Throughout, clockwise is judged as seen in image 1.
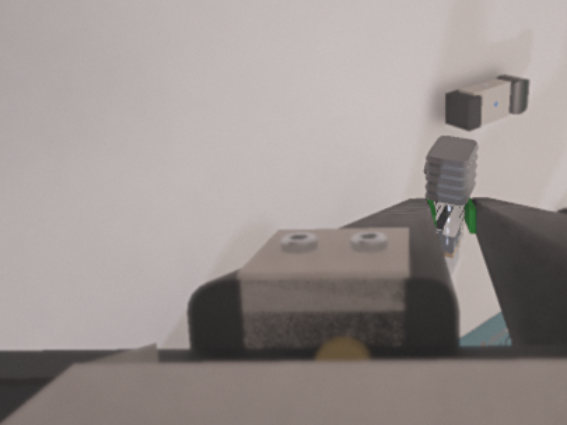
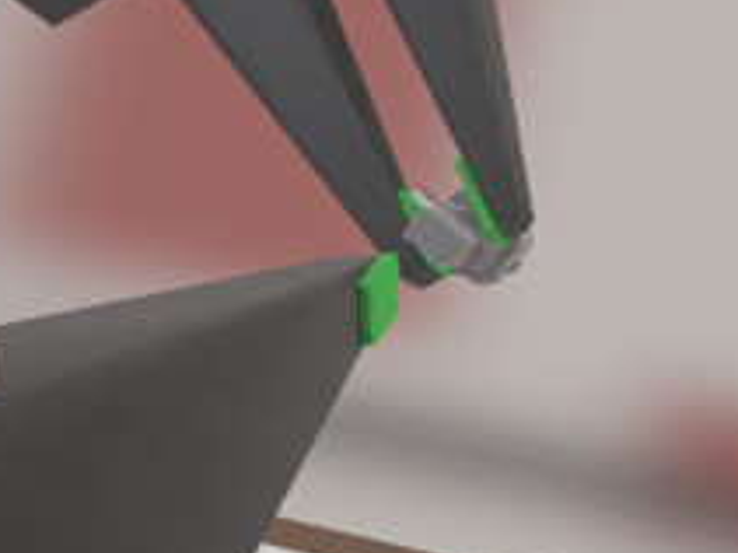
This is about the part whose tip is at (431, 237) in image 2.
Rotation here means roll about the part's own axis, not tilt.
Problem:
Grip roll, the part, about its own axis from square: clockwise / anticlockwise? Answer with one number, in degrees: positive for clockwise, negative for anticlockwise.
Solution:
+20
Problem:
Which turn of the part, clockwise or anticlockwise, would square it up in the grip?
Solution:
anticlockwise
